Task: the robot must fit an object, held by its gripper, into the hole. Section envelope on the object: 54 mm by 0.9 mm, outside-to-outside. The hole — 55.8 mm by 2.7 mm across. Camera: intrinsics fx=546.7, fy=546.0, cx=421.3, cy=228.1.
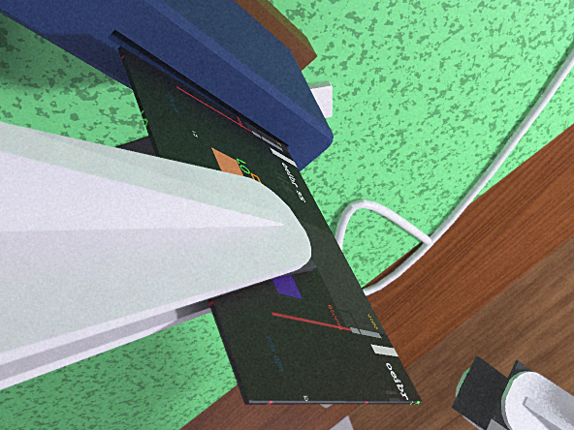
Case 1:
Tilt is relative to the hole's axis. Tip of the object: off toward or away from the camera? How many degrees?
Toward, 2°
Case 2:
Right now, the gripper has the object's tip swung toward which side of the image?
Left
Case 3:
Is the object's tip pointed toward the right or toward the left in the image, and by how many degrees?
Toward the left, 4°
